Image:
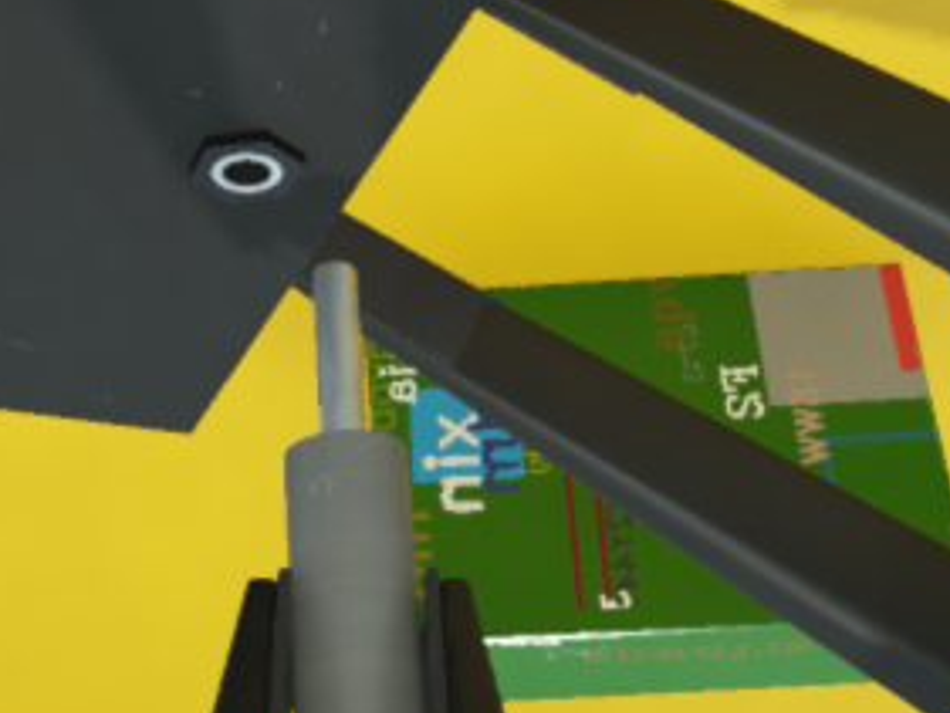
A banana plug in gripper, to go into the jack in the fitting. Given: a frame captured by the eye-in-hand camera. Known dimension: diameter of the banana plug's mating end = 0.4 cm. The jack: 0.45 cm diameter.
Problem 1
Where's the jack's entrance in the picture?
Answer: (246, 172)

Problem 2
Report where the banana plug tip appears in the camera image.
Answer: (333, 267)

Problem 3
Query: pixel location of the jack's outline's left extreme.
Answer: (221, 173)

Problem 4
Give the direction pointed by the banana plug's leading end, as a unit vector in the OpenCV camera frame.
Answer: [-0.06, -0.82, 0.57]

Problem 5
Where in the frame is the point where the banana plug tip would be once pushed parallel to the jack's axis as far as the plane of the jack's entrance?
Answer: (331, 195)

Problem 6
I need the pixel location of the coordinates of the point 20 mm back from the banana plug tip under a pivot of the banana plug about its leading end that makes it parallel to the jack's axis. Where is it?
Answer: (338, 475)

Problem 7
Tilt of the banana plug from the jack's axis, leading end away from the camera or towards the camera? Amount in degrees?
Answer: 1.4° towards

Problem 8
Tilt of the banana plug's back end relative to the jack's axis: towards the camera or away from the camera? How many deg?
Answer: 1.4° away

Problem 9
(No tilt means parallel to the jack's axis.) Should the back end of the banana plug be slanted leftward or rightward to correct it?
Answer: It should be slanted leftward.

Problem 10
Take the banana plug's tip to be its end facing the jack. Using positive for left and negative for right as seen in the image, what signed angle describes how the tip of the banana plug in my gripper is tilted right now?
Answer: 2.0°

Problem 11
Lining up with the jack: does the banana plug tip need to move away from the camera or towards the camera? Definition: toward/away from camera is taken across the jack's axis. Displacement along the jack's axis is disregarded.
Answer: Towards

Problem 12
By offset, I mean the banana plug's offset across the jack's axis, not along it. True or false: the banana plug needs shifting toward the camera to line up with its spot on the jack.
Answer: True
